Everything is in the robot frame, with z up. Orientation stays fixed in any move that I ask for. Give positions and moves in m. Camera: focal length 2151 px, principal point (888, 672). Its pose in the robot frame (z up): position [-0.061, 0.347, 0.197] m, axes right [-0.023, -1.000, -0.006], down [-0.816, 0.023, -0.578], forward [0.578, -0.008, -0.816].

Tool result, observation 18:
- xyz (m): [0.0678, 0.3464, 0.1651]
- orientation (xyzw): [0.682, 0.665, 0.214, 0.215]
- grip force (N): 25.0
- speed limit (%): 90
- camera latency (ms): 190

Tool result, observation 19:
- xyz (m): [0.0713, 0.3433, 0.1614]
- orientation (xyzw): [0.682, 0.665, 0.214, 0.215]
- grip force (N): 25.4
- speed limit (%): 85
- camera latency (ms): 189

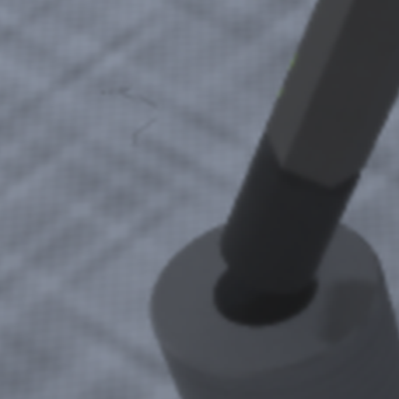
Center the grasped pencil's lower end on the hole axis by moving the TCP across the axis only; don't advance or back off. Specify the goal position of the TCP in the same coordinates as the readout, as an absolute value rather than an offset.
[0.0714, 0.3440, 0.1614]
